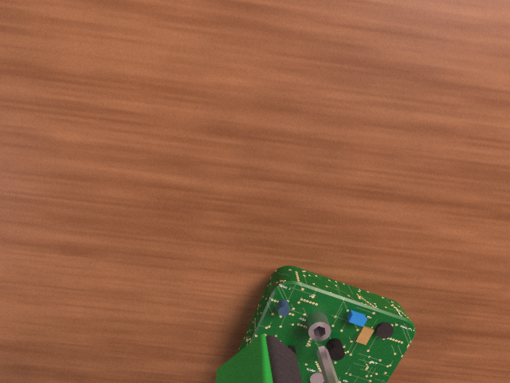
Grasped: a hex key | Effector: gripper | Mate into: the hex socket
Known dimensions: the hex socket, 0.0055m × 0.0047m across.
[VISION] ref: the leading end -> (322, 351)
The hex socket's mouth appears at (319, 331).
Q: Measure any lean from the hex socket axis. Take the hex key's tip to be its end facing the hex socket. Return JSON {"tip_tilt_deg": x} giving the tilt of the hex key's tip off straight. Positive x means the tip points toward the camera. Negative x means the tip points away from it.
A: {"tip_tilt_deg": -16}

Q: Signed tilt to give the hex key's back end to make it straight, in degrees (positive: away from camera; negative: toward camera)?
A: +16°

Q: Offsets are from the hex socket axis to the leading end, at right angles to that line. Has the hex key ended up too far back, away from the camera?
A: Yes

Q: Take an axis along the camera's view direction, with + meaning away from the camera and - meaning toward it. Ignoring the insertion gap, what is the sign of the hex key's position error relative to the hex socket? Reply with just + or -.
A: +

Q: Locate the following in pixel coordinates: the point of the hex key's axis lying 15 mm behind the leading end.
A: (328, 371)

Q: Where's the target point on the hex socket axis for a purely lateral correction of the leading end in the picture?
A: (321, 337)

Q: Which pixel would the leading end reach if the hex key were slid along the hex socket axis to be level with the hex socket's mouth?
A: (320, 344)
